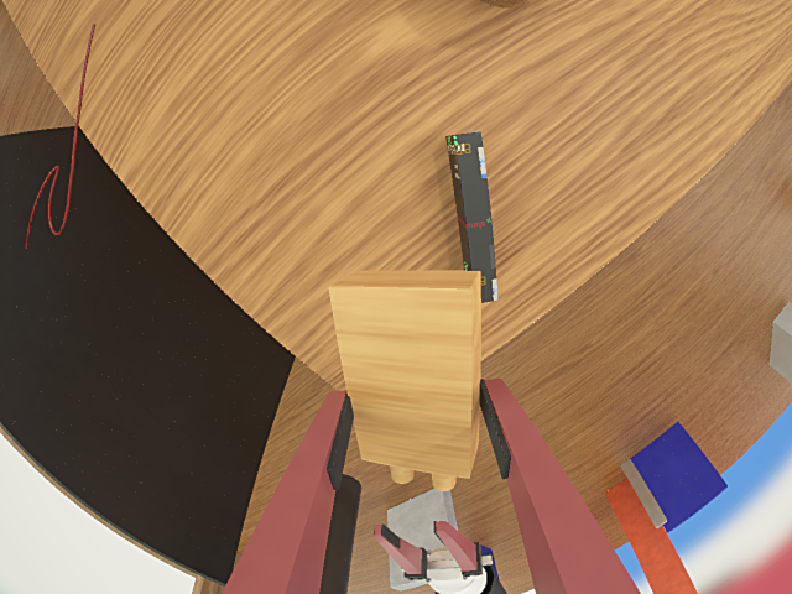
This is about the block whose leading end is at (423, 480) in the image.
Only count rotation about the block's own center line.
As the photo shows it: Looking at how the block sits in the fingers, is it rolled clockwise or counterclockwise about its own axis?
clockwise
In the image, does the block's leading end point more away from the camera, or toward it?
away
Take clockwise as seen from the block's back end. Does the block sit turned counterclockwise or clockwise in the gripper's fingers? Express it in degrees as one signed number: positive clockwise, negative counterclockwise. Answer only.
19
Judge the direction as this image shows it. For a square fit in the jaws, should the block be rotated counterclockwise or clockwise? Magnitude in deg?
counterclockwise, 19°
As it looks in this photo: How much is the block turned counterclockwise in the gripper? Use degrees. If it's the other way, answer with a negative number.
-19
